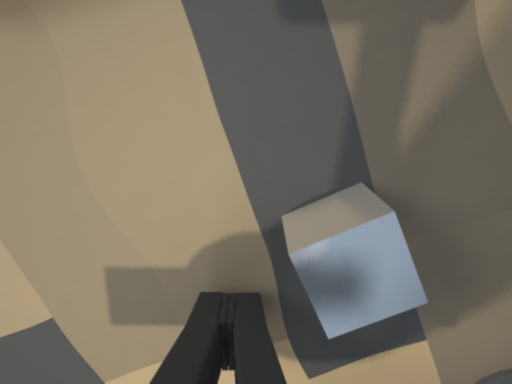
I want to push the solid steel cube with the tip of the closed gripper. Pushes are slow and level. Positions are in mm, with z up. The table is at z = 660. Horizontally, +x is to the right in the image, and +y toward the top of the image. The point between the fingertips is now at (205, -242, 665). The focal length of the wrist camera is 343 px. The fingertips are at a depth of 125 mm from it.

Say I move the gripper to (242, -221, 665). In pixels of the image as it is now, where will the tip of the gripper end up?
(334, 263)

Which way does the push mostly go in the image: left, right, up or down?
right

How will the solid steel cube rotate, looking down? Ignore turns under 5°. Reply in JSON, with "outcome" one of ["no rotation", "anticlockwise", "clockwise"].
{"outcome": "anticlockwise"}

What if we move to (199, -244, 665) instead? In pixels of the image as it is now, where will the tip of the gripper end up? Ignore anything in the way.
(214, 321)
